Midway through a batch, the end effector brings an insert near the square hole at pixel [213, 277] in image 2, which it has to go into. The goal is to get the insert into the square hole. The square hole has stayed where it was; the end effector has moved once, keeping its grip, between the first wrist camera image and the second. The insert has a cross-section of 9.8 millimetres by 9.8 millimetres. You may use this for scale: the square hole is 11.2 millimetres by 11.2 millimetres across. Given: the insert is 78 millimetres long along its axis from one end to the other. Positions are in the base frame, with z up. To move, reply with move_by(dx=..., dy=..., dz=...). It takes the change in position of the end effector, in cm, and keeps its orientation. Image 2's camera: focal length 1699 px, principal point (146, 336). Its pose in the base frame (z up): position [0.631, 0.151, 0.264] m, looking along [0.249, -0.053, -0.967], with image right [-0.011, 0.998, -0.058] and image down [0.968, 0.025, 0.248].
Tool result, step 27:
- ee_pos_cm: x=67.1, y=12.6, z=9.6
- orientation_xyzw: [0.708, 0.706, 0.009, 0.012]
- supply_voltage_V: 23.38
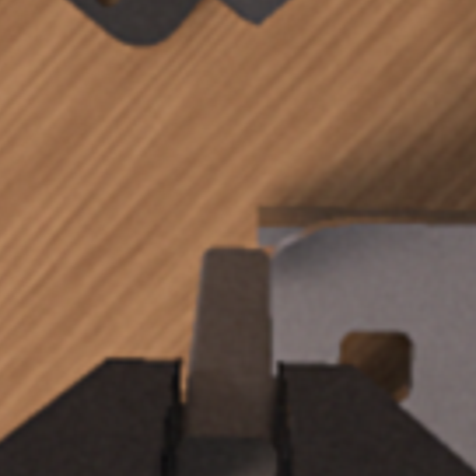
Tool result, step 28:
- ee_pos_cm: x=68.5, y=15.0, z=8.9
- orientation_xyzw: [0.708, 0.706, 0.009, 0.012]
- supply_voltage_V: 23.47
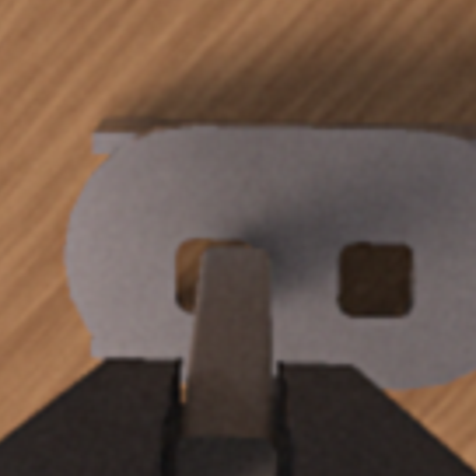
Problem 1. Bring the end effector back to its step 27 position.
move_by(dx=-1.4, dy=-2.4, dz=0.7)
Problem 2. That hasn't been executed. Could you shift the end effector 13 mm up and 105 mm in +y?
move_by(dx=0.0, dy=10.5, dz=1.3)
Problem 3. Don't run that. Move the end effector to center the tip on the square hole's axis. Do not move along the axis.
move_by(dx=0.0, dy=-0.3, dz=0.0)
